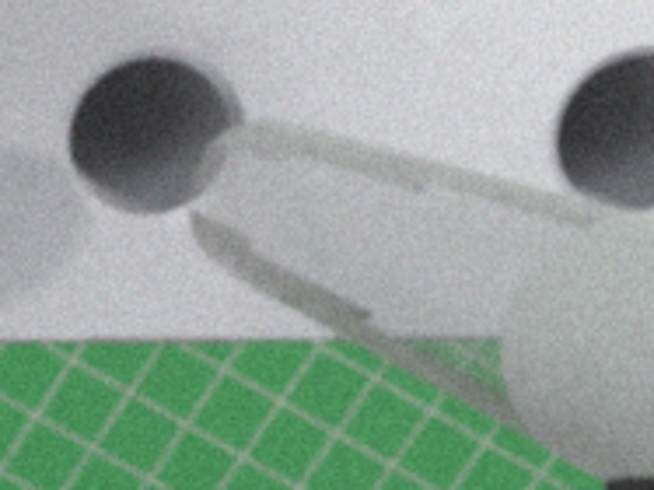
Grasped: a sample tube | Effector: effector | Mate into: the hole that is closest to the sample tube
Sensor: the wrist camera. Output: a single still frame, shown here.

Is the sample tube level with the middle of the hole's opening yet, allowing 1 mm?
no

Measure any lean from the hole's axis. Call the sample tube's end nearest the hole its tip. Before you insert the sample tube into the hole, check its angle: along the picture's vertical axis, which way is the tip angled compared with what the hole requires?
Down

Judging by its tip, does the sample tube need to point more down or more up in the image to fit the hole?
up
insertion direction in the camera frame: [-0.02, -0.26, 0.97]
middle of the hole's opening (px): (152, 140)

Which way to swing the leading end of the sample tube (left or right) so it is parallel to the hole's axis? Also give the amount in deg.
1° right
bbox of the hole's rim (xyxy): [70, 60, 234, 218]
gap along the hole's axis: 13 mm
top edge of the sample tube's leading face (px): (266, 125)
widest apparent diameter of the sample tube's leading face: 149 px
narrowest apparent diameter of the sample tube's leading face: 144 px
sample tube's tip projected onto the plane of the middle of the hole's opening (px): (217, 149)
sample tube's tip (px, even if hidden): (264, 199)
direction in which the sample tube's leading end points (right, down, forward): [-0.05, -0.10, 0.99]
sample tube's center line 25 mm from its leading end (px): (396, 252)

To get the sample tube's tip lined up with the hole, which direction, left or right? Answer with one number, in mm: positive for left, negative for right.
5

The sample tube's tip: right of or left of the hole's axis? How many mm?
5 mm right

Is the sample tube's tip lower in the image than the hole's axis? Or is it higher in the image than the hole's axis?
lower
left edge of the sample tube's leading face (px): (191, 200)
